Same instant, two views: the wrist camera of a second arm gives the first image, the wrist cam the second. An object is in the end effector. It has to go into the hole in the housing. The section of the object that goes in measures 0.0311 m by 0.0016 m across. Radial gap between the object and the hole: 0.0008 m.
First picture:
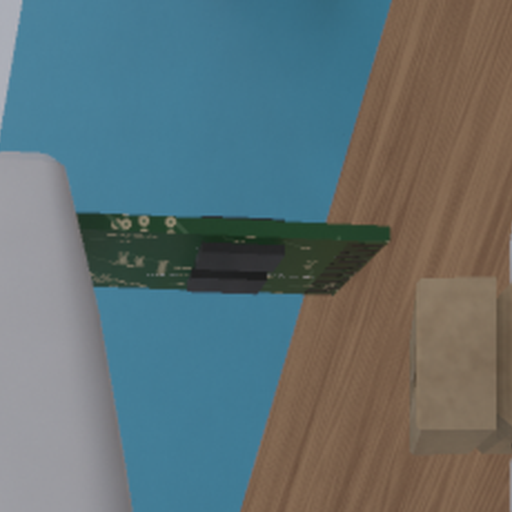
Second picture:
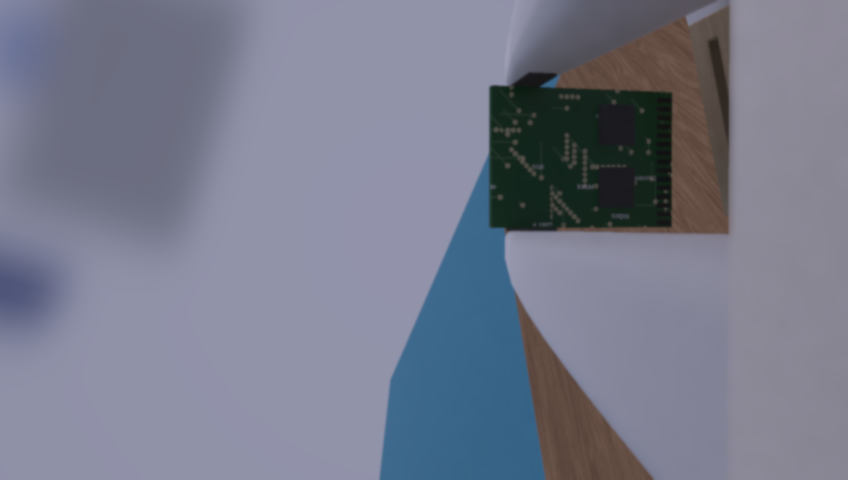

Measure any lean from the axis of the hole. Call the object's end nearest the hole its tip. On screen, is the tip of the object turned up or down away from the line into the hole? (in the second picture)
down

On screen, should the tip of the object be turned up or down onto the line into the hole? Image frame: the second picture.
up

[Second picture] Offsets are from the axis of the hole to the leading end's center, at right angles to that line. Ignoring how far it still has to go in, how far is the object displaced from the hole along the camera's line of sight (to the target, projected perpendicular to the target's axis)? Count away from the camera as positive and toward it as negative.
+13.4 mm

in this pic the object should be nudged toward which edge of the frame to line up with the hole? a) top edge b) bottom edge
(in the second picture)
a
